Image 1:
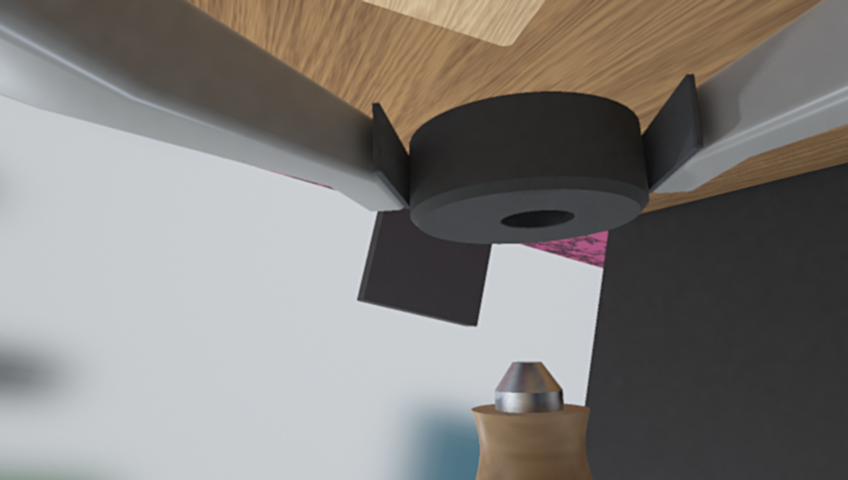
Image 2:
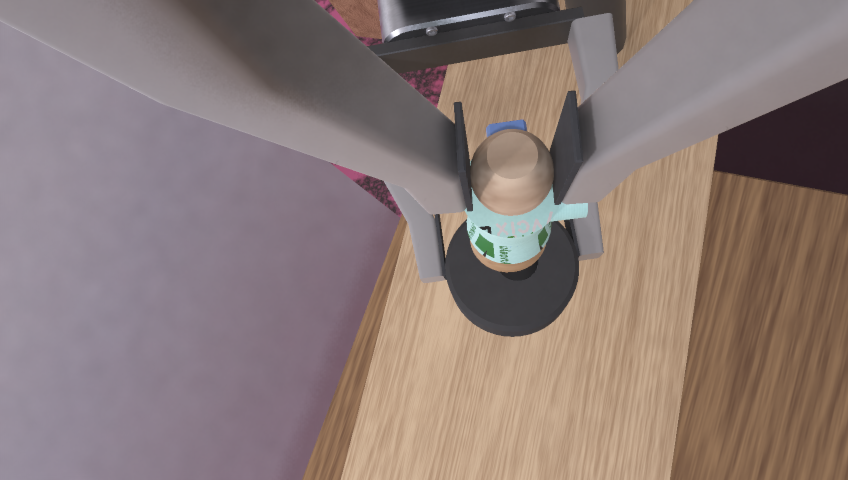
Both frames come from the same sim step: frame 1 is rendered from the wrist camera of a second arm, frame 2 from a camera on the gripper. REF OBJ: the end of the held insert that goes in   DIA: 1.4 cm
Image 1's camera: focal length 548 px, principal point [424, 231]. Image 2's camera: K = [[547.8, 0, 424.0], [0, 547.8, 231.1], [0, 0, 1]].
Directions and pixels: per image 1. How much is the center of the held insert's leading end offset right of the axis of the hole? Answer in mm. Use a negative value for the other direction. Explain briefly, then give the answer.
Tip at [526, 362], hole at [537, 219]
Gap along the axis ≈ 30.1 mm
Pushed straight in, it lands at [517, 222]
Its miss has a component of 20.5 px left
Scale that way ≈ 4.62 px/mm
Offset = 20.5 / 4.62 = 4.4 mm
Answer: -4.4
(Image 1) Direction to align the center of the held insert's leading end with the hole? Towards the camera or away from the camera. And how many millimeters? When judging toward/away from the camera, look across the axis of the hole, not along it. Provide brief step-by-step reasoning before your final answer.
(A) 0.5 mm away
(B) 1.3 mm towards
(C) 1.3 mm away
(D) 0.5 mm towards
Image 1: tip at [526, 362], hole at [537, 219]
Image 2: tip at [507, 243], hole at [517, 259]
Let g be the gap along the axis, d the offset away from image 1's camera, and s the offset to the right in image 1
s ≈ -4.4 mm
In image 1 it looks 29.5 mm out along the axis: 0.97 g + 0.24 d = 29.5
In image 2 it looks 4.9 mm out along the axis: 0.25 g - 0.91 d + 0.32 s = 4.9
Solving: g = 30.1 mm, d = 1.3 mm
Answer: B
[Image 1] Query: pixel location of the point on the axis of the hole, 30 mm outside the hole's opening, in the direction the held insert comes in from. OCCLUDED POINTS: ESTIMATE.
[548, 361]
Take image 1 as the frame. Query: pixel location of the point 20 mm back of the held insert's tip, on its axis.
[532, 463]
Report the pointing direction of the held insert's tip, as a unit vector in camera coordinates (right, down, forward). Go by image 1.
[-0.02, -0.98, 0.19]
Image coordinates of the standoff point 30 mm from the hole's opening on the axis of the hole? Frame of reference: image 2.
[519, 237]
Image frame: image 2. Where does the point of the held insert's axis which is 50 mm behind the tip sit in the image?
[510, 193]
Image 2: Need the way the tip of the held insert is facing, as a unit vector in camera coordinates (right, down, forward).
[0.13, 0.26, 0.96]
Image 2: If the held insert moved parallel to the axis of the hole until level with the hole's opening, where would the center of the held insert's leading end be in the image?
[506, 265]
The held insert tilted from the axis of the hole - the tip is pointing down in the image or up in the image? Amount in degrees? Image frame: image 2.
Up, 2°
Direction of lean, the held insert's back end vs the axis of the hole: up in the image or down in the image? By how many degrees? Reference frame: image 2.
Down, 2°
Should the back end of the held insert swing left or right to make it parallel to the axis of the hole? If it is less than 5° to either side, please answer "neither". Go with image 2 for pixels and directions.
neither
